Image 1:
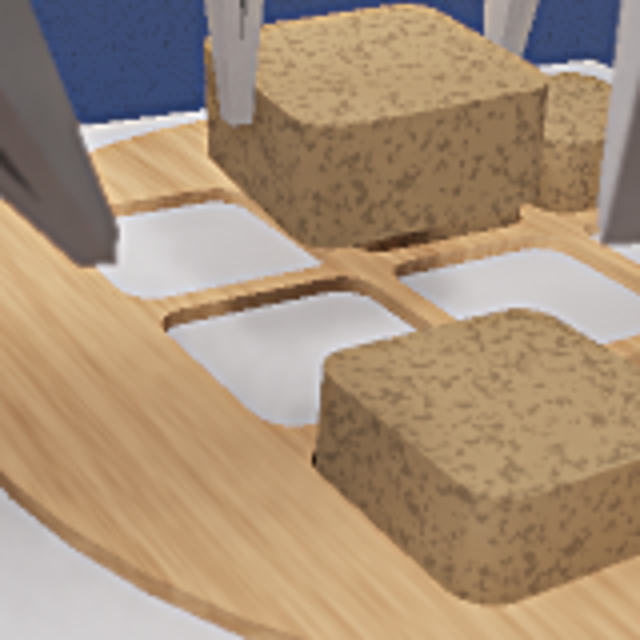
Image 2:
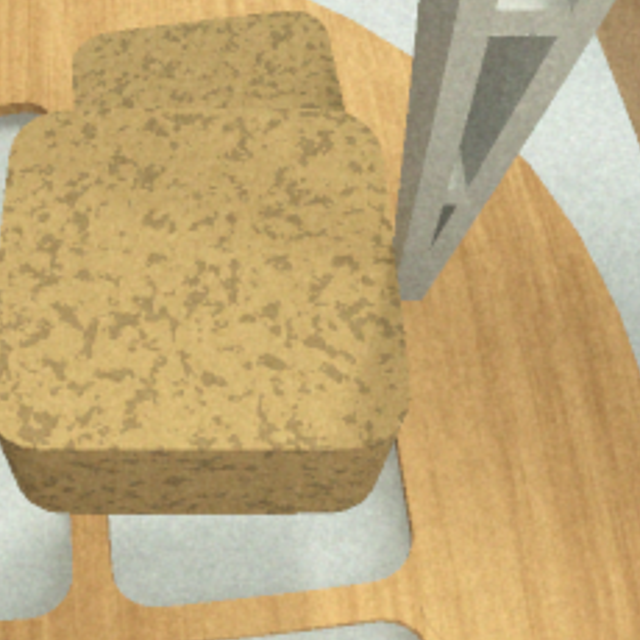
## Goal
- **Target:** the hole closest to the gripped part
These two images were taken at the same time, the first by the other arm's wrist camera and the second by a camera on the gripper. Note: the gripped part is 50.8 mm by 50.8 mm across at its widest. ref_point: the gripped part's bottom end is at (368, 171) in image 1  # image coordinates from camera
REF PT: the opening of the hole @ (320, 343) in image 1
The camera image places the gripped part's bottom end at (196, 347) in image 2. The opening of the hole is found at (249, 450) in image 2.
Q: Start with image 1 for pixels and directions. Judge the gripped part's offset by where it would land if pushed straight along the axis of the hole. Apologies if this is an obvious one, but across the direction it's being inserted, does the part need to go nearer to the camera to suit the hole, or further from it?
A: nearer
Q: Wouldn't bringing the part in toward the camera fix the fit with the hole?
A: Yes
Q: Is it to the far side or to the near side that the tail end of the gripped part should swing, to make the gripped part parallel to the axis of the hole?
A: far side
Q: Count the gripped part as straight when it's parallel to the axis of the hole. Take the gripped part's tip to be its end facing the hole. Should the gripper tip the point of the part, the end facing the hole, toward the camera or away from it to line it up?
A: Toward the camera
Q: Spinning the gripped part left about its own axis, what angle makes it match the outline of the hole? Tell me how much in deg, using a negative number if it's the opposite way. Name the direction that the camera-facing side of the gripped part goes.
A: -5.1
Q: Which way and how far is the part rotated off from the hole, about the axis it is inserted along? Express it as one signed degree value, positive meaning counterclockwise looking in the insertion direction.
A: -5.1°
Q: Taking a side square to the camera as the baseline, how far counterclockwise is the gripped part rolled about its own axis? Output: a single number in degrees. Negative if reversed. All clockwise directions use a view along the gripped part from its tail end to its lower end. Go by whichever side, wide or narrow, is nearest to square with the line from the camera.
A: 29.6
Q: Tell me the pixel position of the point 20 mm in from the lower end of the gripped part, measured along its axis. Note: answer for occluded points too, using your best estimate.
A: (371, 74)
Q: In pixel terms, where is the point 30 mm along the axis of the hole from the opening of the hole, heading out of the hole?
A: (330, 207)
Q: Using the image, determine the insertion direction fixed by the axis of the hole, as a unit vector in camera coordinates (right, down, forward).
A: [-0.07, 0.90, 0.42]
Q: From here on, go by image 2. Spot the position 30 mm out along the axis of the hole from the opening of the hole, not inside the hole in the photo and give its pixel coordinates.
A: (243, 383)
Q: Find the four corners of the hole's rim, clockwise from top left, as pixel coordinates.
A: (95, 335), (372, 302), (419, 575), (112, 611)
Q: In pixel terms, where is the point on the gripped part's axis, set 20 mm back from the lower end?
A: (196, 274)
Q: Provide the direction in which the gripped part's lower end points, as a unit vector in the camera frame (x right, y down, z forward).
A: [0.01, 0.49, 0.87]
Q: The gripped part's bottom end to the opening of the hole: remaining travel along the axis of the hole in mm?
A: 38 mm
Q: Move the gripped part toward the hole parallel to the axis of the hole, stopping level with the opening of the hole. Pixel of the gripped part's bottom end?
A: (213, 437)
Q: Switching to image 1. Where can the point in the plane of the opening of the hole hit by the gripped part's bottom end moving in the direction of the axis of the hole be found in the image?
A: (354, 344)
